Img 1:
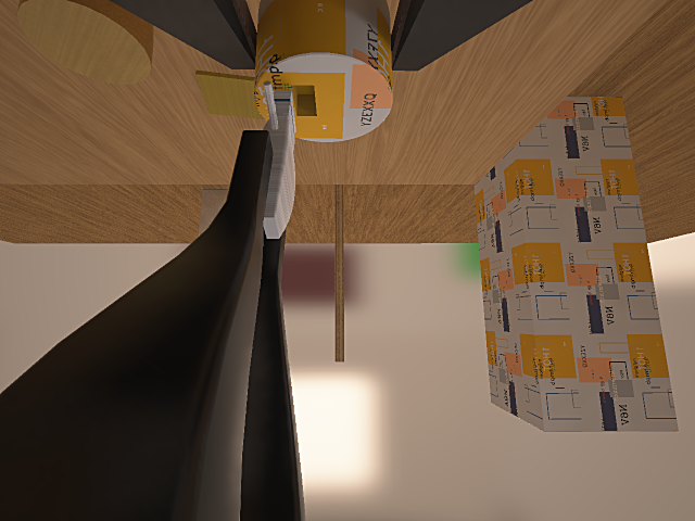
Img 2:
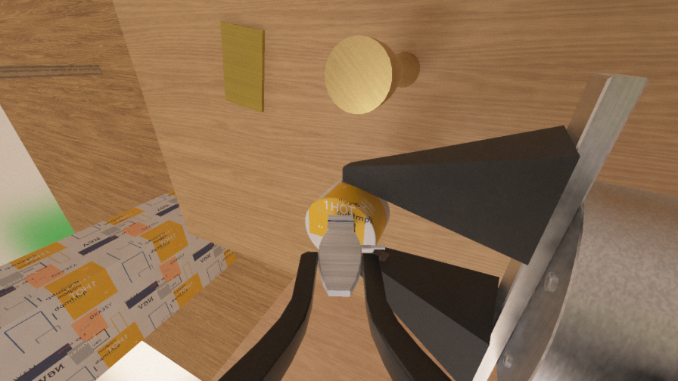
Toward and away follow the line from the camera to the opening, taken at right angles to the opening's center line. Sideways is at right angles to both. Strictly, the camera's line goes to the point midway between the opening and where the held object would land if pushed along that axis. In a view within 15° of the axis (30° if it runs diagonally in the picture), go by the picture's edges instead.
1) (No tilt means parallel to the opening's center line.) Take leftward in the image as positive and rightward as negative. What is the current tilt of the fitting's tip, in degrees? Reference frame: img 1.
-2°
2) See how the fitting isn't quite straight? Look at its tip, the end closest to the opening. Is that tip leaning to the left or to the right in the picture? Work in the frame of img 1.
Right
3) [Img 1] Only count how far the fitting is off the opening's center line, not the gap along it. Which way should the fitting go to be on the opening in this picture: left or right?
right
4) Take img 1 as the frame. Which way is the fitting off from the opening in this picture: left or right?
left
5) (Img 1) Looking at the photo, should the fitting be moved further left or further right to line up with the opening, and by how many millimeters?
Further right, 4 mm
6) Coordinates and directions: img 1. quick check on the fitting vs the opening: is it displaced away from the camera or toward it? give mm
away from the camera, 1 mm
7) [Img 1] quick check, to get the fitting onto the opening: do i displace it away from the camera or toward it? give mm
toward the camera, 1 mm
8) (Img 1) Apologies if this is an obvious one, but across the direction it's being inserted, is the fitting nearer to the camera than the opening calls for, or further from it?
further
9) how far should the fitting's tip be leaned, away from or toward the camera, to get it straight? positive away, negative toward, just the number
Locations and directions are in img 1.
-24°
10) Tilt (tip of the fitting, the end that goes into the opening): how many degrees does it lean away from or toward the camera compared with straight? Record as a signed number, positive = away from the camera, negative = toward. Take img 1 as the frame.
24°
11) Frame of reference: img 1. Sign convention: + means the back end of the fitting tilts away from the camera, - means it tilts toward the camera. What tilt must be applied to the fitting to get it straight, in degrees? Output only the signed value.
+24
